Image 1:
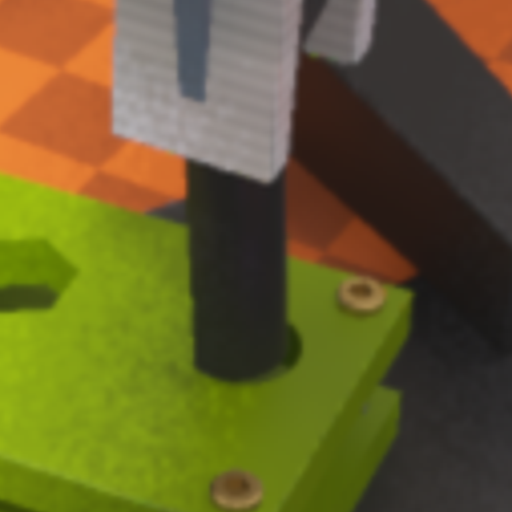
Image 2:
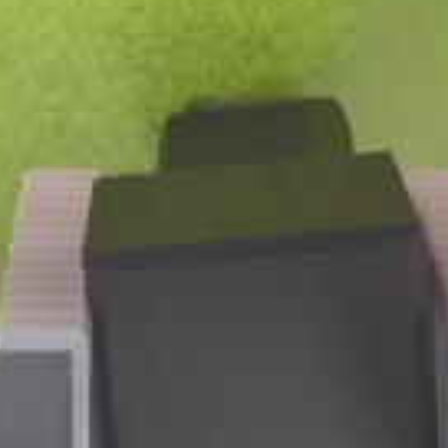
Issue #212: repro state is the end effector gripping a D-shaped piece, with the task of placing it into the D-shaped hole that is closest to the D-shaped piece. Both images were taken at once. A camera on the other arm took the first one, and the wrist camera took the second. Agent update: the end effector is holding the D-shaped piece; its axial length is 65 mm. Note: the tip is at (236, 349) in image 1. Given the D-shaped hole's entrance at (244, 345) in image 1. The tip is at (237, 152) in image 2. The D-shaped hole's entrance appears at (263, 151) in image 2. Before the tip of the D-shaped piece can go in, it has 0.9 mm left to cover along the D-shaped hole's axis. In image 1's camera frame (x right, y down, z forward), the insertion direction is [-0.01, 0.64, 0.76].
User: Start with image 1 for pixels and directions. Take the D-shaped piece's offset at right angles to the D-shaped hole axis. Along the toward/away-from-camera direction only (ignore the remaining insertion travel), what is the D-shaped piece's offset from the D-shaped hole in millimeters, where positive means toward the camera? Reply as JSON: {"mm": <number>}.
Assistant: {"mm": 2.0}
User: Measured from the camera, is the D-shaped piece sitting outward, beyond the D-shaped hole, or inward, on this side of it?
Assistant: Inward
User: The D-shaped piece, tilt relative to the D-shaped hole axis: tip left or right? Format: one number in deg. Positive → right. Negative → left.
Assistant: 3
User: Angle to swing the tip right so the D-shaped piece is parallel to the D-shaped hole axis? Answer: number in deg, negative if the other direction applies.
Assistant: -3
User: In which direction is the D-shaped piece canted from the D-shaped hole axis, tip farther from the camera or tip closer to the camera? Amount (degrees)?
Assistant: closer, 1°
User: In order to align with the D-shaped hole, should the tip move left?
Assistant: no
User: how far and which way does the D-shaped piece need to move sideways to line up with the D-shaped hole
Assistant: 1.0 mm right
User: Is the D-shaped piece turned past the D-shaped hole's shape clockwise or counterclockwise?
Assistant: counterclockwise
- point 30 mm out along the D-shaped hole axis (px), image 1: (251, 150)
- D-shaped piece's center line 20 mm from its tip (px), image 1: (232, 220)
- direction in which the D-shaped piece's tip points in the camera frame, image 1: [0.04, 0.66, 0.75]
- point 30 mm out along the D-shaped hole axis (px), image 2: (279, 264)
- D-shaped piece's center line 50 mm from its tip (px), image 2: (257, 326)
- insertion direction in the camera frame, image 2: [0.00, -0.16, 0.99]
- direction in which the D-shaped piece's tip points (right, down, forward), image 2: [0.00, -0.10, 0.99]
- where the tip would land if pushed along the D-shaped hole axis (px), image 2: (237, 149)
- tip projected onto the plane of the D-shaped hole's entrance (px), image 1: (235, 355)
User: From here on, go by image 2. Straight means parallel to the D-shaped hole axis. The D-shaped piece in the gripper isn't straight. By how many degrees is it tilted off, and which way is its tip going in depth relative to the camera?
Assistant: 3°, tip away from the camera
